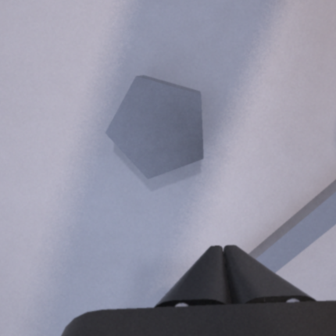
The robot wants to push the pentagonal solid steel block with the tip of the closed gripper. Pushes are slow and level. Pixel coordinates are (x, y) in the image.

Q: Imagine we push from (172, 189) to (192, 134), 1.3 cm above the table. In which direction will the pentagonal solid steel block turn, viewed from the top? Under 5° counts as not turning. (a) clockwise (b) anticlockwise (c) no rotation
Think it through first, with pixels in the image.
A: In the image, it goes mostly up.
The center of mass is at (161, 126).
The push's line passes right of the center of mass.
Pushing up, right of the center of mass, turns it counterclockwise.
Answer: b
